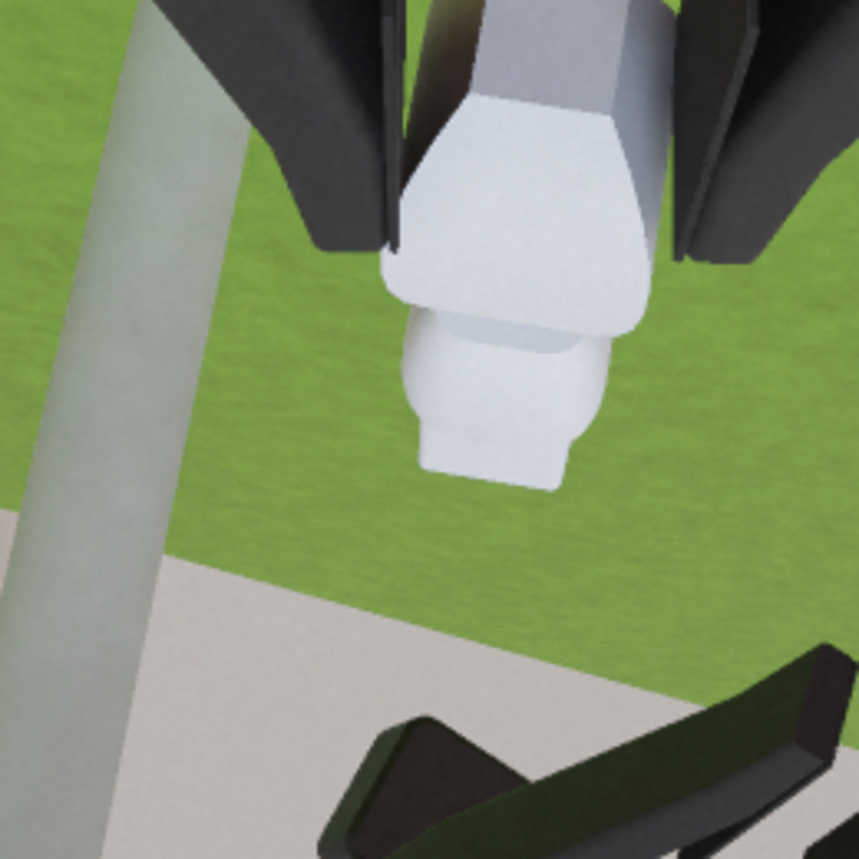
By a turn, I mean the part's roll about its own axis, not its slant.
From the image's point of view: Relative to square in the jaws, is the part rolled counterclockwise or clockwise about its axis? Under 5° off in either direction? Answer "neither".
Clockwise
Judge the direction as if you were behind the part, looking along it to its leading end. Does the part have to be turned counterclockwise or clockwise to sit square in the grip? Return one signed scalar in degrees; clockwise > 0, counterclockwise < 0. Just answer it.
-8
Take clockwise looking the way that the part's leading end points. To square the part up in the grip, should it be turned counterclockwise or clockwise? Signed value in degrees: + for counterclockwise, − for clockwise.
8
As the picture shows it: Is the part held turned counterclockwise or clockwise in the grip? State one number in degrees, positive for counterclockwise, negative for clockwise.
-8
